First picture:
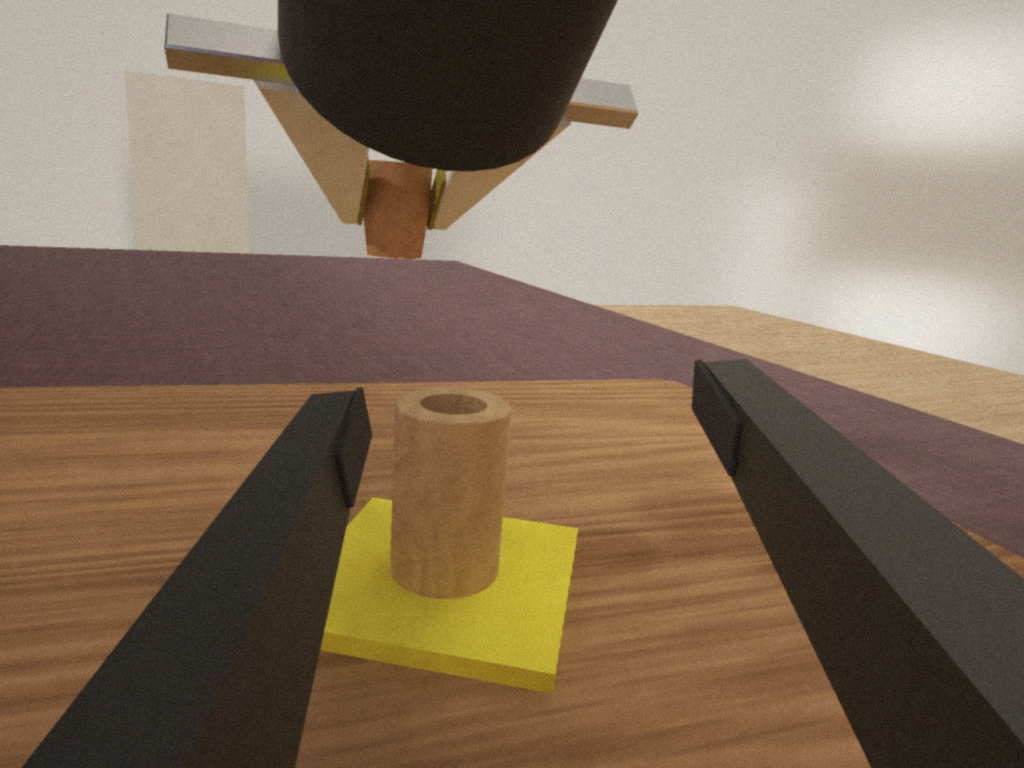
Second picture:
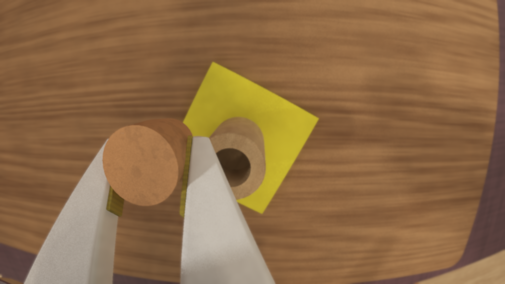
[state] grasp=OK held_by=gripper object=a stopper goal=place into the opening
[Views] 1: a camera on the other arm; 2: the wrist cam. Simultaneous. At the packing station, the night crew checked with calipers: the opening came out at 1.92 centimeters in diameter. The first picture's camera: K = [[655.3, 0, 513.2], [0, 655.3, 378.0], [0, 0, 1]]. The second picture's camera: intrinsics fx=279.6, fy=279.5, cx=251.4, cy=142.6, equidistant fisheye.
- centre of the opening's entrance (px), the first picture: (453, 403)
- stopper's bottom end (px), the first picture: (394, 255)
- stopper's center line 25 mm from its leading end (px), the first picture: (397, 166)
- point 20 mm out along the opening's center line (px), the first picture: (457, 335)
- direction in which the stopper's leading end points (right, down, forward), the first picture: [-0.08, 0.96, 0.25]
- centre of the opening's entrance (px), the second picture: (230, 168)
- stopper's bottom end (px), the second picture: (170, 142)
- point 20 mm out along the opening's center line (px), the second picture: (225, 184)
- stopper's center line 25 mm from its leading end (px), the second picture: (139, 166)
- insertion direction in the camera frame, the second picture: [0.03, -0.23, 0.97]
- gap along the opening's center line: 0.0390 m
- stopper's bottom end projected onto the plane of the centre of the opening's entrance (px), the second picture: (196, 122)
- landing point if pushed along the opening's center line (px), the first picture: (390, 383)
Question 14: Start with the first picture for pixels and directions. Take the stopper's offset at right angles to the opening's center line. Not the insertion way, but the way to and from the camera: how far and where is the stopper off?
18.0 mm too far from the camera
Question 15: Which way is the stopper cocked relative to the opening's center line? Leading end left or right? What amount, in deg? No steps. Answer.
0°
